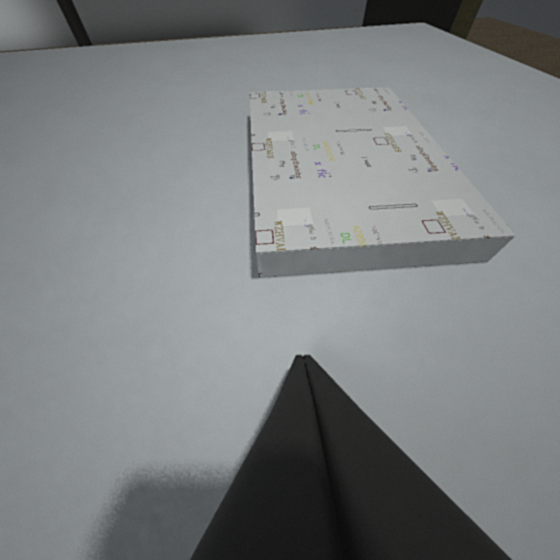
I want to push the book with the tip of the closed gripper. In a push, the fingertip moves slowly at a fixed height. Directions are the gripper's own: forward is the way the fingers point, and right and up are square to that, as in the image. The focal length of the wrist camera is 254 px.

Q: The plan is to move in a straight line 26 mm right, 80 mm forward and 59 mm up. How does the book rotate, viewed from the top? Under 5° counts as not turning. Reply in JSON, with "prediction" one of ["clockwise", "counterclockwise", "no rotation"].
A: {"prediction": "no rotation"}
